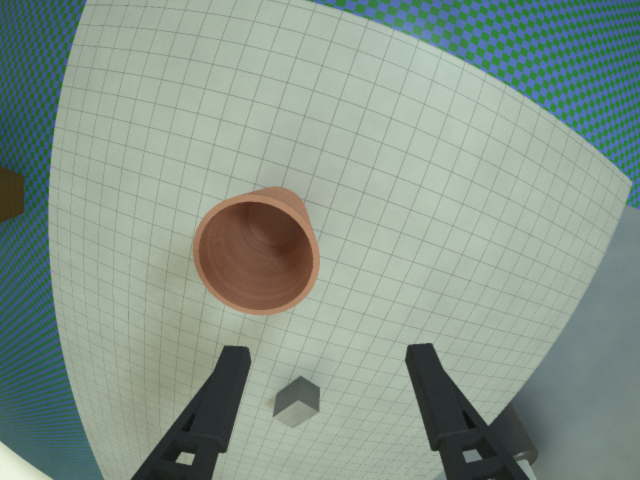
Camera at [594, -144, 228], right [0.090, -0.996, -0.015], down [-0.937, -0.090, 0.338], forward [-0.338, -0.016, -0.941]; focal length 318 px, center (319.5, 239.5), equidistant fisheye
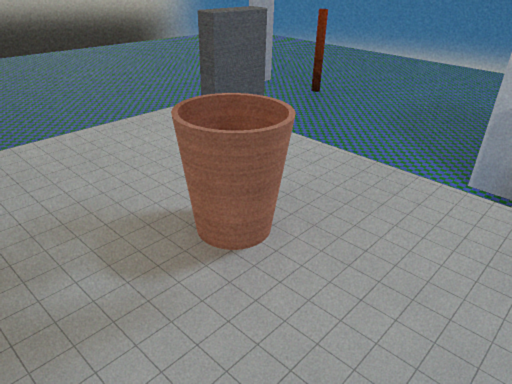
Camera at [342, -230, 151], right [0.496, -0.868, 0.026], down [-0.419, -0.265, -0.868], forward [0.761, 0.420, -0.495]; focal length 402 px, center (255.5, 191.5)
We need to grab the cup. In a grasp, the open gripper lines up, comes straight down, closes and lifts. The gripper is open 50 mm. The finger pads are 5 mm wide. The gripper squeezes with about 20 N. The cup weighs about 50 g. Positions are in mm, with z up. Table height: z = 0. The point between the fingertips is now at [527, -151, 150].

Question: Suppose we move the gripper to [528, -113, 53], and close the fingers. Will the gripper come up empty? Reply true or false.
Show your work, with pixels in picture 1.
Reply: Open fingertips: [223, 239] and [305, 238]
Their height above the table: 53 mm
Way in: a finger hits the cup at [196, 249].
Answer: true

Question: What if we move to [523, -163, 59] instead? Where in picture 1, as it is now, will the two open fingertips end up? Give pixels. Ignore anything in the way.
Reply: [303, 258] and [389, 257]

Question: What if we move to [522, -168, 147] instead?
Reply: [302, 365] and [445, 358]

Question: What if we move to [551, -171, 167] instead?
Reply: [317, 330] and [506, 318]

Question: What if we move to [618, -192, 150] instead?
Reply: [426, 57] and [575, 86]

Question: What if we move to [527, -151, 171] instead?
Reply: [236, 401] and [420, 399]

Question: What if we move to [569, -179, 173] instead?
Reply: [362, 280] and [563, 270]

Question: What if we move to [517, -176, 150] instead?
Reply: [322, 383] and [462, 373]

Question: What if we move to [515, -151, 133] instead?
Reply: [260, 347] and [389, 346]
